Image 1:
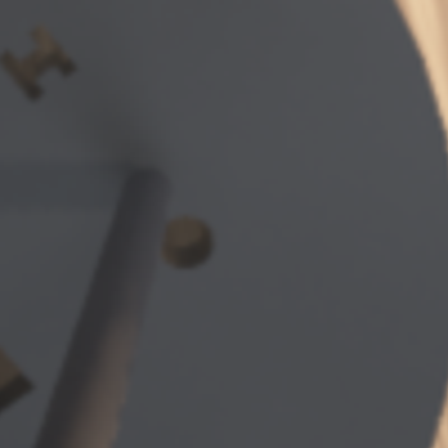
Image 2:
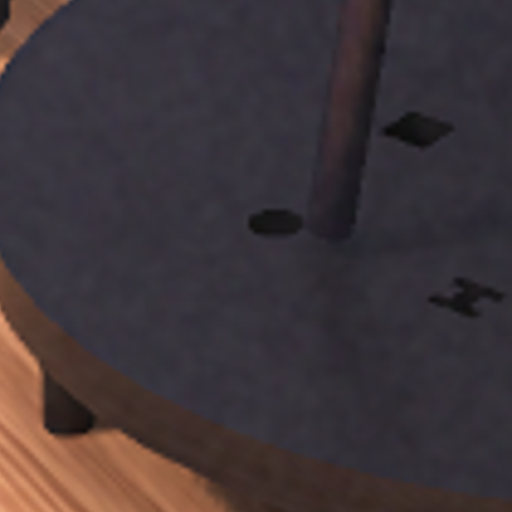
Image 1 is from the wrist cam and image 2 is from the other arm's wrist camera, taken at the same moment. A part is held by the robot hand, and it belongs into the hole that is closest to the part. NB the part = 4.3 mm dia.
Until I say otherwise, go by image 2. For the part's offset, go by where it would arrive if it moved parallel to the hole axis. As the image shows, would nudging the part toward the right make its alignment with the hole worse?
Yes
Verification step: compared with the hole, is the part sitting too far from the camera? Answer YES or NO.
NO
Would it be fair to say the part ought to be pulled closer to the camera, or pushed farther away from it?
pushed
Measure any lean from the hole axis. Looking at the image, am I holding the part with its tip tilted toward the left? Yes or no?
Yes
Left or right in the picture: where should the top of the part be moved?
Left
